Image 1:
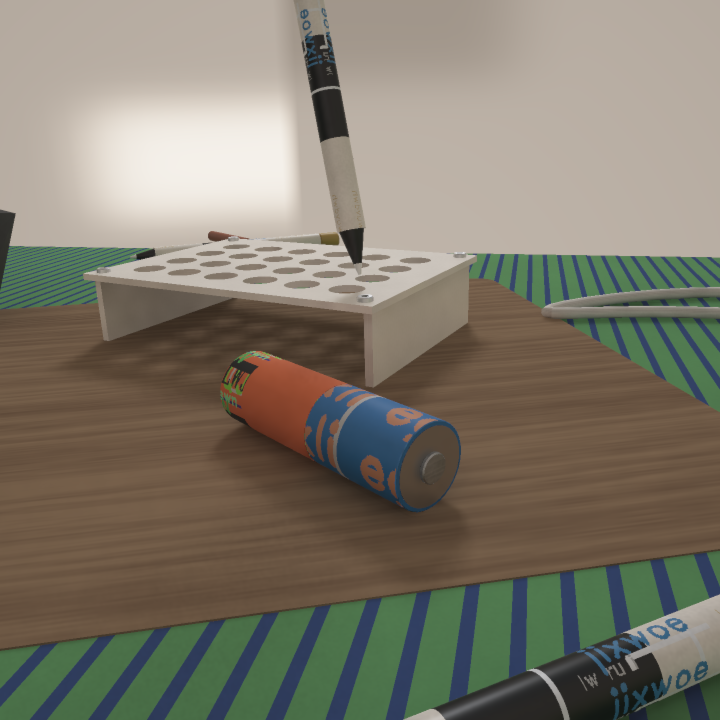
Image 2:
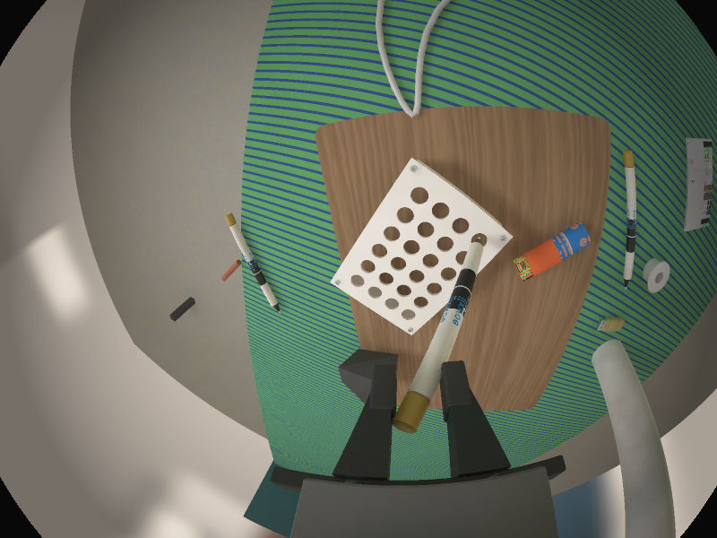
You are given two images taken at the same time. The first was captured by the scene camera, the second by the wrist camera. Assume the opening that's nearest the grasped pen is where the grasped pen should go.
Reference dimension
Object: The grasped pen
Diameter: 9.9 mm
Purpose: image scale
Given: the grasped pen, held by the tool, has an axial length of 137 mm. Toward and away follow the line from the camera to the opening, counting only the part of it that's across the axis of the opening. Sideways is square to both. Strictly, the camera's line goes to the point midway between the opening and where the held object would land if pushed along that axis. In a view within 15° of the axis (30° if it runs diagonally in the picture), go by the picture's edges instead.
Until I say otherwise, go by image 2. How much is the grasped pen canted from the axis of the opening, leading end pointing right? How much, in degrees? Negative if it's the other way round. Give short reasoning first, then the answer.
Leading end at x=479, y=237
50 mm back along its center line: x=466, y=280
If it were straight, that would be at x=489, y=273
The difference has a component of 24.9 px left
At about 1.78 px/mm, that's 24.9 / 1.78 = 14.0 mm
Its tail end leans asin(14.0 / 50) = 16° that way, so its leading end points right
Final answer: 16
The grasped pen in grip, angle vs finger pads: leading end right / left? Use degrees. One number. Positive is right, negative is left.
25
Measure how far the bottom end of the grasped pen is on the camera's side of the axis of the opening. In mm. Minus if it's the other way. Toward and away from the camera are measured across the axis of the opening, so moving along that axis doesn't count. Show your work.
Image 2: leading end at x=479, y=237, opening at x=479, y=241
Image 1: leading end at x=359, y=274, opening at x=346, y=289
Let g be the gap along the axis, d the offset away from image 2's camera, and s the offset to the right in image 2
s ≈ 0.7 mm
In image 2 it looks -2.4 mm out along the axis: 0.41 g + 0.91 d = -2.4
In image 1 it looks 4.7 mm out along the axis: 0.97 g - 0.1 d - 0.2 s = 4.7
Solving: g = 4.5 mm, d = -4.7 mm
Final answer: 4.7
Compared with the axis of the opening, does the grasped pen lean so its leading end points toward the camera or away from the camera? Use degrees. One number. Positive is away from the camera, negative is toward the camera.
-2
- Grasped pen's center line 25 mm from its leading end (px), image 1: x=346, y=200
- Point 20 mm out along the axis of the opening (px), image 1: x=344, y=229
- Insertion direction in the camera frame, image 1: [0.03, 0.95, 0.32]
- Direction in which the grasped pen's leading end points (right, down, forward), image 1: [0.18, 0.98, 0.09]
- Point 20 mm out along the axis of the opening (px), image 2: x=482, y=253
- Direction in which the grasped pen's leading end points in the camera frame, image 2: [0.50, -0.58, 0.65]
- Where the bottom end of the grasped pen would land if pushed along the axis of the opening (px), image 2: x=478, y=235
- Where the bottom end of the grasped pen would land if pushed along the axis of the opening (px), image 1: x=360, y=287
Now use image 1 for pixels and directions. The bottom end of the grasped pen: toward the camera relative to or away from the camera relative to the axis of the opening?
Away
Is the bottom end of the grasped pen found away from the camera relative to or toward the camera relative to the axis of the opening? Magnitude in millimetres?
Away, 1.5 mm
